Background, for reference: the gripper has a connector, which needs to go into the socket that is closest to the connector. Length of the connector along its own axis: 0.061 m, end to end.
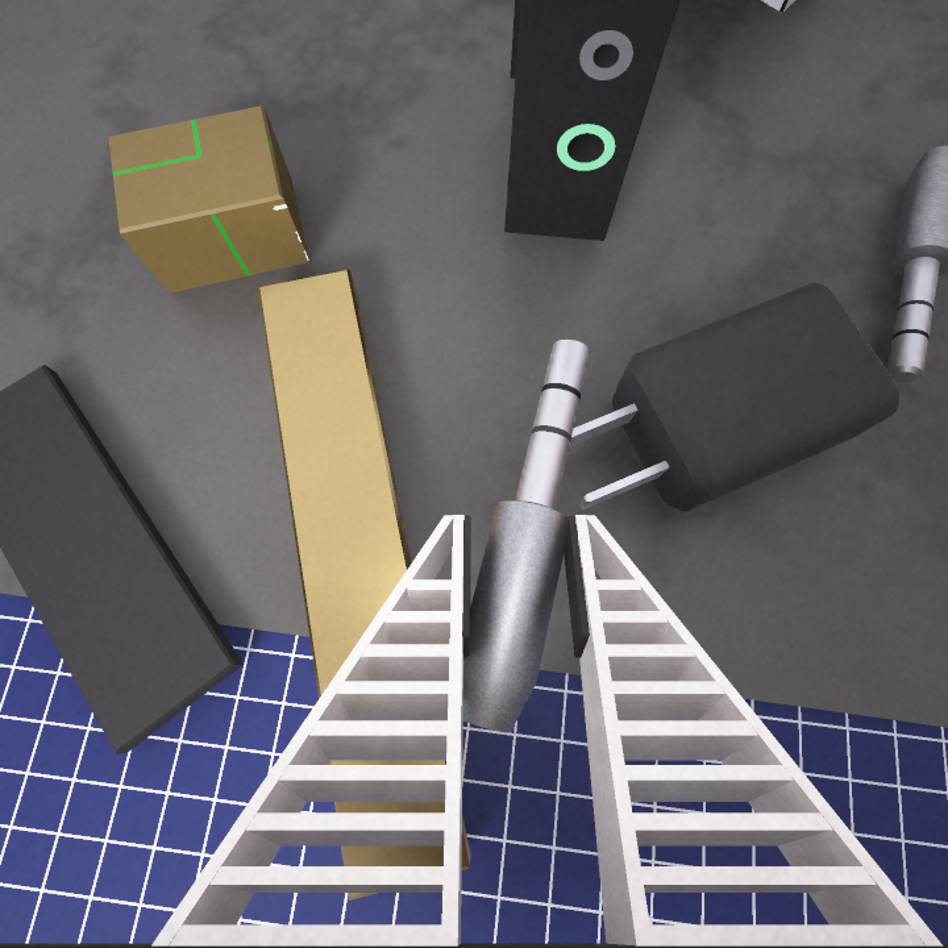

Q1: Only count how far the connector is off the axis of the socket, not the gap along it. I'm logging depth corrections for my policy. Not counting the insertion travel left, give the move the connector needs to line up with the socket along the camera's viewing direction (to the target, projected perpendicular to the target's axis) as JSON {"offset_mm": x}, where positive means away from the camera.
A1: {"offset_mm": 2.9}
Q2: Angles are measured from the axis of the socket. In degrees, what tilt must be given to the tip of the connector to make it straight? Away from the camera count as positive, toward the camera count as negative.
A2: -2°
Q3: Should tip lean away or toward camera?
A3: toward
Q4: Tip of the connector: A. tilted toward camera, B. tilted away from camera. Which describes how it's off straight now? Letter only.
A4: B
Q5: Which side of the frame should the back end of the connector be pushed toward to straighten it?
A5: Right
